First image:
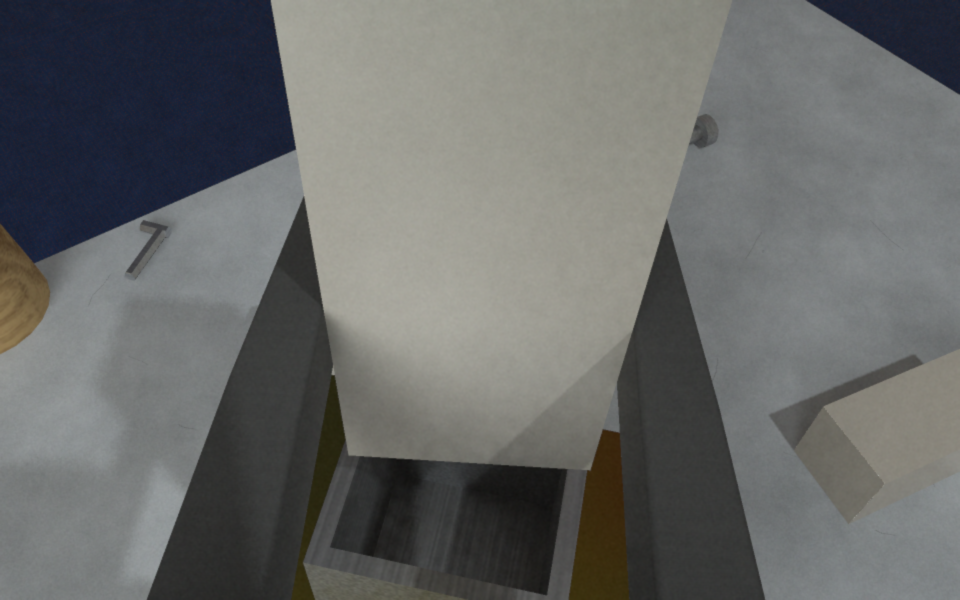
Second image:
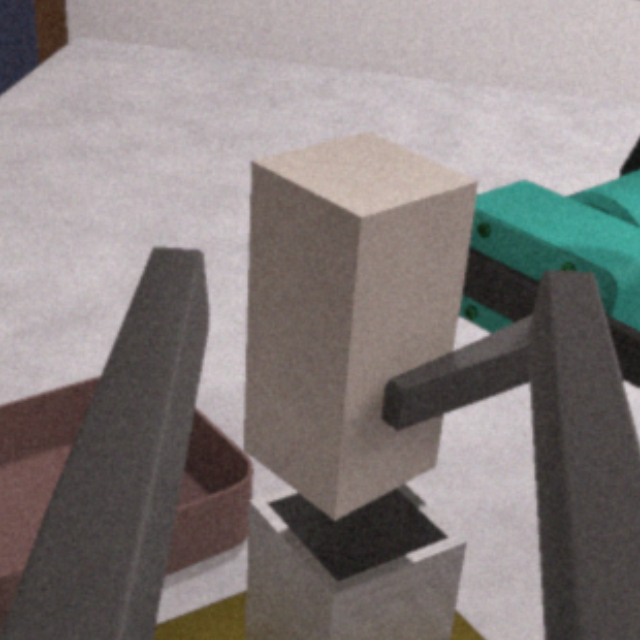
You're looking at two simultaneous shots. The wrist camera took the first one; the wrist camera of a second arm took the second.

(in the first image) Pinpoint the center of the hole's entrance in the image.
[461, 472]
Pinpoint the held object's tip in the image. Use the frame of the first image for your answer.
[475, 362]
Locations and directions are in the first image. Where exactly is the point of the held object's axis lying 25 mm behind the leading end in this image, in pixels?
[480, 273]
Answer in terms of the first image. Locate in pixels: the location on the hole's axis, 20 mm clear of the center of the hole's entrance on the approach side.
[463, 421]
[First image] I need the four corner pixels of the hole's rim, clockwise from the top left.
[389, 368], [577, 405], [547, 595], [329, 547]
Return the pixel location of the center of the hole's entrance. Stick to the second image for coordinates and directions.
[357, 520]
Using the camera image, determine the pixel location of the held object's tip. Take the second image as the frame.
[339, 459]
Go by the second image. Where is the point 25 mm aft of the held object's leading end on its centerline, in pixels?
[346, 387]
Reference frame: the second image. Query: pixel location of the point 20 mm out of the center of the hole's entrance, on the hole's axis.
[362, 468]
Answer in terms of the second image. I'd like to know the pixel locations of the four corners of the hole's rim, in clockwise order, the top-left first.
[266, 503], [374, 466], [449, 537], [337, 582]
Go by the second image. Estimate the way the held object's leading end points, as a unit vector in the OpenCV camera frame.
[-0.08, 0.83, 0.55]
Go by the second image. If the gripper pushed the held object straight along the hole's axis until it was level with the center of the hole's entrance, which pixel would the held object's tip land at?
[333, 528]
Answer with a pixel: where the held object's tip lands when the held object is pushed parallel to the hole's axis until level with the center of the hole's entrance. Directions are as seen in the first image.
[471, 435]
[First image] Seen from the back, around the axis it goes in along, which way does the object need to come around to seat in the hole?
Clockwise
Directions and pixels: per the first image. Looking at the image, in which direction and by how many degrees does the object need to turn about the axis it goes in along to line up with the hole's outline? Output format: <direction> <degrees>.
clockwise 9
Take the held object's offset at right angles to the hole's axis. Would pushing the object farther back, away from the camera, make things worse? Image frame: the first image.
Yes
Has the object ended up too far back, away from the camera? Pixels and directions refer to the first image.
Yes
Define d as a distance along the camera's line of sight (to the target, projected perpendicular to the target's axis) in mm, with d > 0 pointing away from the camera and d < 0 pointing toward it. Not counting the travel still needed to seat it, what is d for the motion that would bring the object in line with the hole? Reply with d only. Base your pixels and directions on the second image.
5
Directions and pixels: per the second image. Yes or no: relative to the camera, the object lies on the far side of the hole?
No
